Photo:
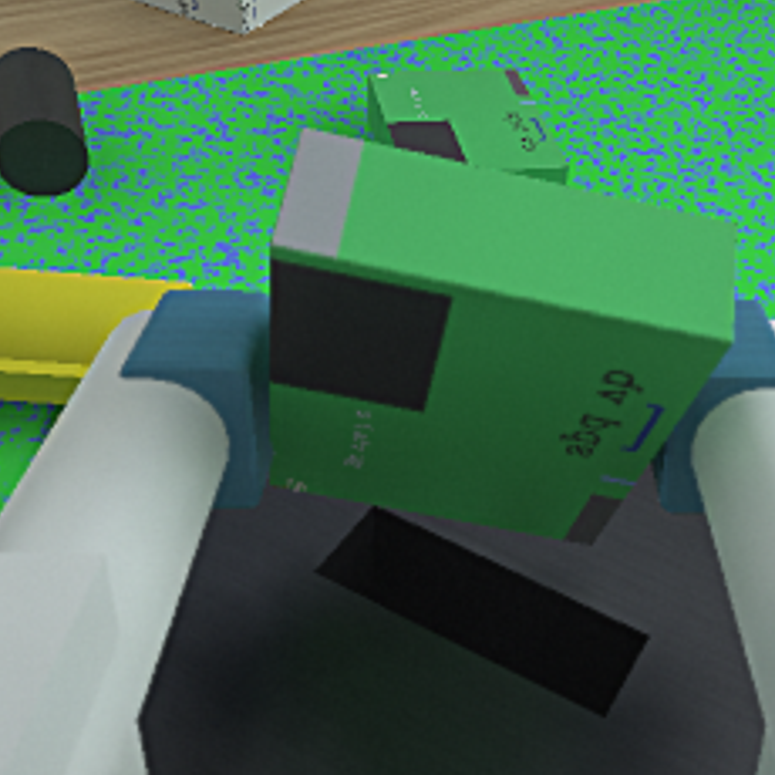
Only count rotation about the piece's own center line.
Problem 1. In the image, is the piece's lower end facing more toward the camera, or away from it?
Away

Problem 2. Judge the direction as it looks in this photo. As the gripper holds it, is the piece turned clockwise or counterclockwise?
Clockwise

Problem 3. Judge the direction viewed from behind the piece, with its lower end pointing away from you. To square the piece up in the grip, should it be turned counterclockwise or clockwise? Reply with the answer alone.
Counterclockwise
